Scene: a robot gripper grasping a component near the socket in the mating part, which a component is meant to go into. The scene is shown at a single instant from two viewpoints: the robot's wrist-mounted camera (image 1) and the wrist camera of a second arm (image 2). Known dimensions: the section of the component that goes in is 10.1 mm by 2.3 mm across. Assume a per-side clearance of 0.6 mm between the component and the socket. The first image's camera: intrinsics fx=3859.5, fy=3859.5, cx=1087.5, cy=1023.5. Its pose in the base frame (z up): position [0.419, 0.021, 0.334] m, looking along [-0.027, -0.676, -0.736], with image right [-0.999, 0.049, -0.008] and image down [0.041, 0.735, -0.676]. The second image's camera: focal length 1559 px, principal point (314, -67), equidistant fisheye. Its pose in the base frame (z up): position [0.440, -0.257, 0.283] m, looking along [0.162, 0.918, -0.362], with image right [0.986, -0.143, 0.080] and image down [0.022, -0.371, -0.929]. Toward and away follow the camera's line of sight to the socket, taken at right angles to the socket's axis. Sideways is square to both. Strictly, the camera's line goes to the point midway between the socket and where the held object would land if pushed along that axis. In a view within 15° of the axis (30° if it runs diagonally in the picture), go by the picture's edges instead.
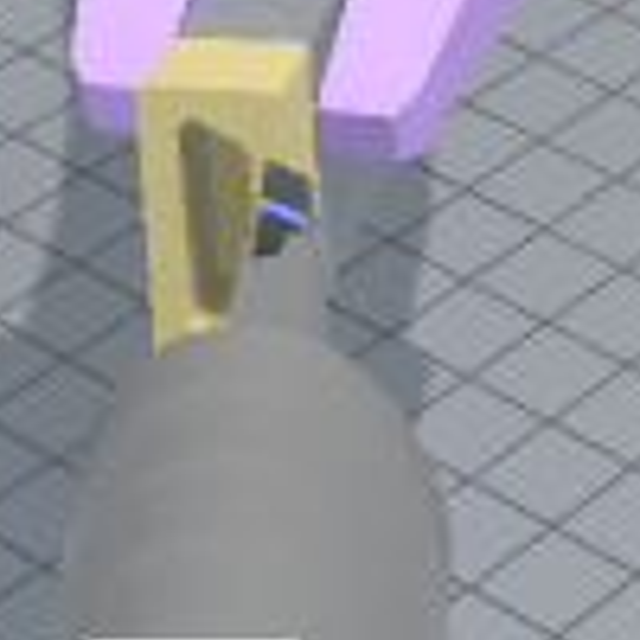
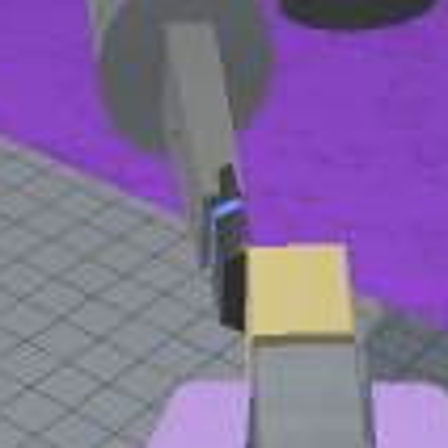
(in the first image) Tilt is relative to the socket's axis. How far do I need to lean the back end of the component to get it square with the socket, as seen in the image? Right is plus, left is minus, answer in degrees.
-9°

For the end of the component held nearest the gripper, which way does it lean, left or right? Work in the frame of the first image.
right

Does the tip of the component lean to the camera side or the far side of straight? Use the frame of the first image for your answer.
It leans to the camera side, by 3°.

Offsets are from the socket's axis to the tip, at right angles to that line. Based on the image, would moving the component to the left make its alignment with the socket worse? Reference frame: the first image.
No
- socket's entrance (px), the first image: (217, 228)
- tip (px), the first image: (297, 242)
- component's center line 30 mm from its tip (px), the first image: (267, 528)
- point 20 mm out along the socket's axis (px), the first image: (139, 365)
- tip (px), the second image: (235, 292)
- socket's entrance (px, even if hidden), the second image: (293, 306)
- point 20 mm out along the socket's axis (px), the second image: (280, 133)
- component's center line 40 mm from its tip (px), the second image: (176, 20)
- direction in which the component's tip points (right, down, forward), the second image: [0.19, 0.51, -0.84]
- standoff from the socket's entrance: 1.6 mm
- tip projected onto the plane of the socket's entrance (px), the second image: (236, 307)
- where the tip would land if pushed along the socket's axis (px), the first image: (302, 232)

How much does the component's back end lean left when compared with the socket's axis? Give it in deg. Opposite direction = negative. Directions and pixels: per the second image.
7
